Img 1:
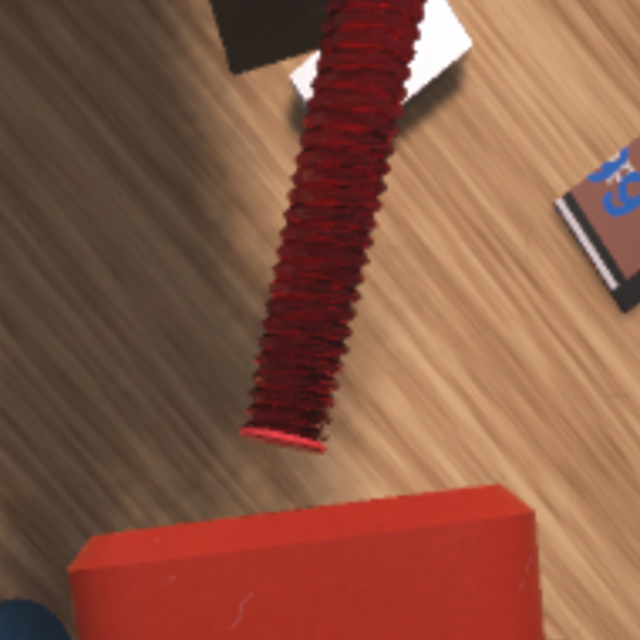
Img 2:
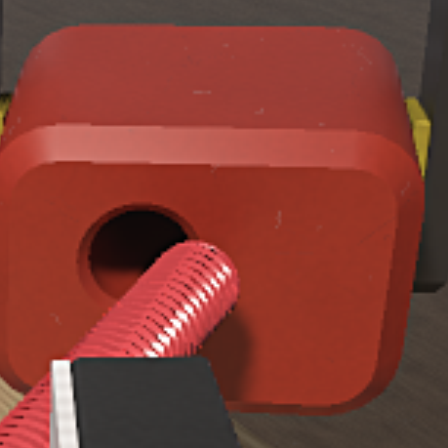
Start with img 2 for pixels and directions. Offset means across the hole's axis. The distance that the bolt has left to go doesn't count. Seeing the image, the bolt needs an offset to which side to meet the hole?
The left
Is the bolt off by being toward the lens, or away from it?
Toward the lens, 1 mm.
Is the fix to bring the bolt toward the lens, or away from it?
Away from the lens, 1 mm.
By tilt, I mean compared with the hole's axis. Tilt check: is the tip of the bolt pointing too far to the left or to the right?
right
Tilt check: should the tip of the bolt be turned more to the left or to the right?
left
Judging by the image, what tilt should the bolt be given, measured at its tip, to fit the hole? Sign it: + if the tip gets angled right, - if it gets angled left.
-19.4°
